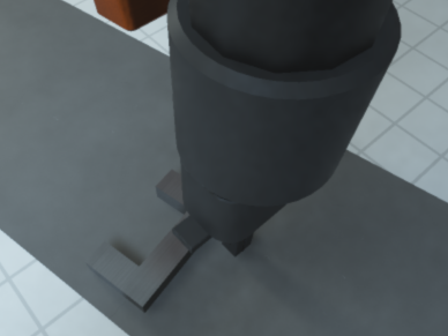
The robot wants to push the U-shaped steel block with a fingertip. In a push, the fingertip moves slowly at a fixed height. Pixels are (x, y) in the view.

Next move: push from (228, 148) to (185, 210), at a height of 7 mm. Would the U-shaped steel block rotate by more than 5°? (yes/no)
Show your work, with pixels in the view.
In the view, it goes mostly down.
The center of mass is at (165, 240).
The push's line passes through the center of mass.
Pushing down, through the center of mass, slides it with almost no turn.
Answer: no
